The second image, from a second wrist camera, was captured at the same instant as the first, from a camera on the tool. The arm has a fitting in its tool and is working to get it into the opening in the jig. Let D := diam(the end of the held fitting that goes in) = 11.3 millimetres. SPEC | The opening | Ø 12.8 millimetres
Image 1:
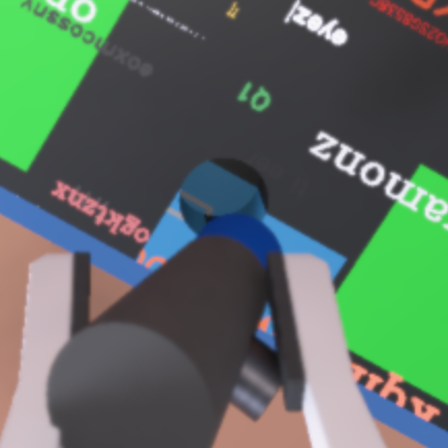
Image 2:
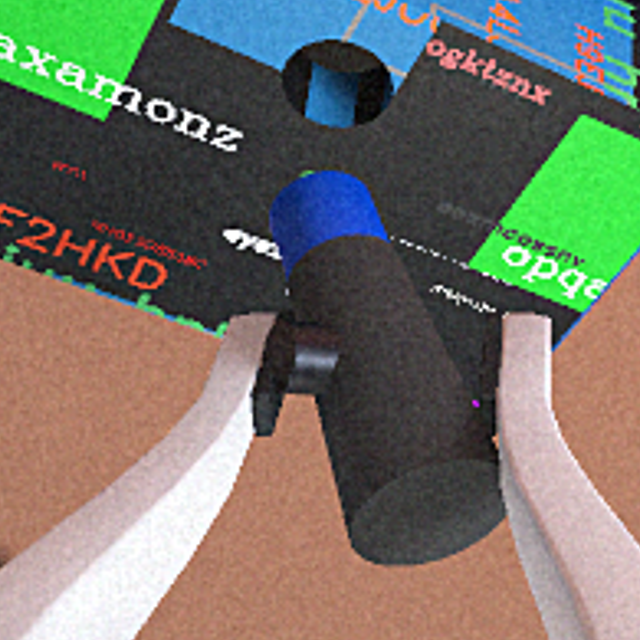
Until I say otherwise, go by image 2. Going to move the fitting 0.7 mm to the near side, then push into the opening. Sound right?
No. Tilt the fitting's rear end 21 degrees left, pivoting on its leading end. Then make that move, and guide it straight in.
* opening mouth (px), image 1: (223, 200)
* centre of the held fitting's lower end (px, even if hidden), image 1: (240, 255)
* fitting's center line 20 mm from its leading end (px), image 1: (195, 317)
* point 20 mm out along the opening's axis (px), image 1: (238, 260)
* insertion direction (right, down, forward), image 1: [0.00, -0.16, 0.99]
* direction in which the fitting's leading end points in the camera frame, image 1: [0.35, -0.08, 0.93]
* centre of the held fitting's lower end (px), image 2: (318, 207)
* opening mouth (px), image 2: (337, 84)
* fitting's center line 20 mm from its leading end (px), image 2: (370, 345)
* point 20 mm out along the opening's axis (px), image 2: (319, 203)
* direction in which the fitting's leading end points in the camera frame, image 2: [-0.35, -0.74, 0.58]
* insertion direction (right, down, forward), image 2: [0.00, -0.74, 0.67]
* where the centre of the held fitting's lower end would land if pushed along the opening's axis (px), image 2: (336, 88)
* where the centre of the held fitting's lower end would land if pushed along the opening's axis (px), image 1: (225, 196)
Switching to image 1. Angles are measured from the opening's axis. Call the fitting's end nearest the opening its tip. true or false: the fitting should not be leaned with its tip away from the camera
true
